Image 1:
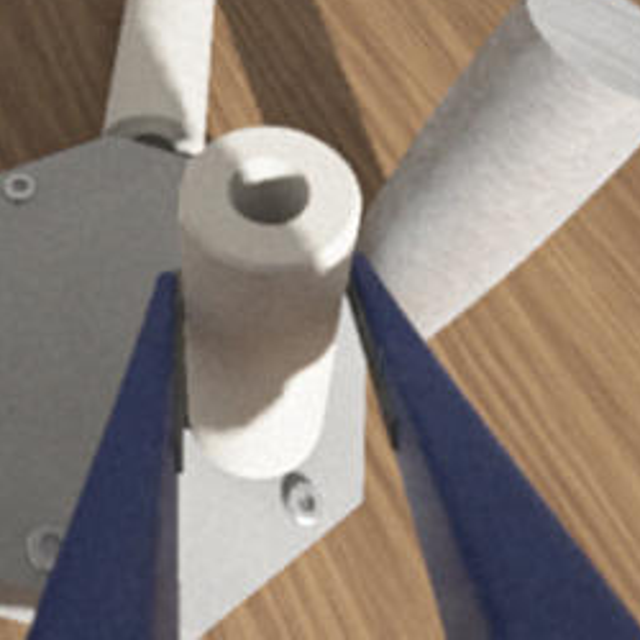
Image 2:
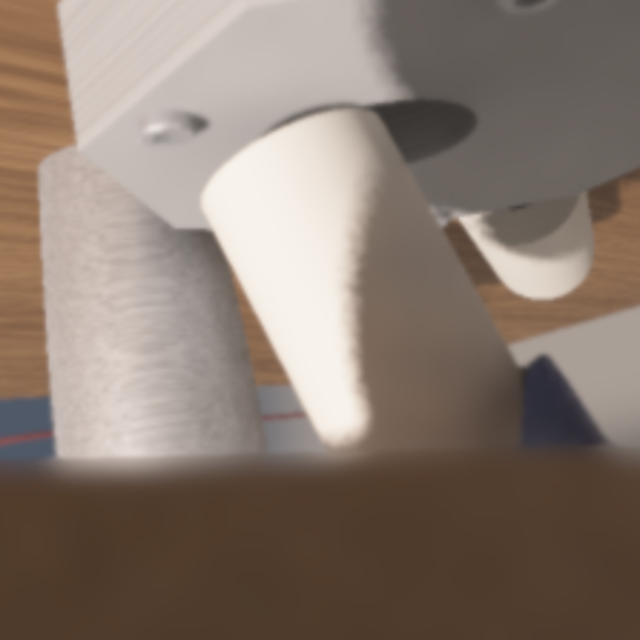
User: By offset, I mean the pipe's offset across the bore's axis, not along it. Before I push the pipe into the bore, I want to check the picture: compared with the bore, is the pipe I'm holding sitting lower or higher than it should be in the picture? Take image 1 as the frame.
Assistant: lower
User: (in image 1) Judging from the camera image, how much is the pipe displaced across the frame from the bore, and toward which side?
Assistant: 8.9 mm toward the right
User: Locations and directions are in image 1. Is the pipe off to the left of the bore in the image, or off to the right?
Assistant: It's off to the right.
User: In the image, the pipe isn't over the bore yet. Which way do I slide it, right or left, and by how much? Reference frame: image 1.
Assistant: Left, 8.9 mm
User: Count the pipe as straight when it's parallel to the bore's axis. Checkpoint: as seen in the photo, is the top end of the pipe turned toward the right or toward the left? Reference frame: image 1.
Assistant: left
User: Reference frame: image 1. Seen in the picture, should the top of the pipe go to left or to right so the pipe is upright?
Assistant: right
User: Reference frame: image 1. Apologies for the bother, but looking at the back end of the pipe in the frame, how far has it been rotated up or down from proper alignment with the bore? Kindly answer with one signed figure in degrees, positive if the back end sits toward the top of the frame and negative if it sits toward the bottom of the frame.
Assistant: +2°
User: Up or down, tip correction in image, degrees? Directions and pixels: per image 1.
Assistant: Up 2°
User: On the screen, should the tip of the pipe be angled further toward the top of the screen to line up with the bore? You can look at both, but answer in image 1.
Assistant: Yes
